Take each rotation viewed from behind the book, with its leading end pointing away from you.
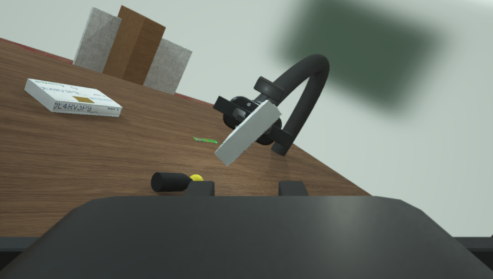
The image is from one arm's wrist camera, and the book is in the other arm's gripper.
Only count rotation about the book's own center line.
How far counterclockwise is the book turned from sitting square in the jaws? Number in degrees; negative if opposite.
17
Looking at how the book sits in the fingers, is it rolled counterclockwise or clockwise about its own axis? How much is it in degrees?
17° counterclockwise
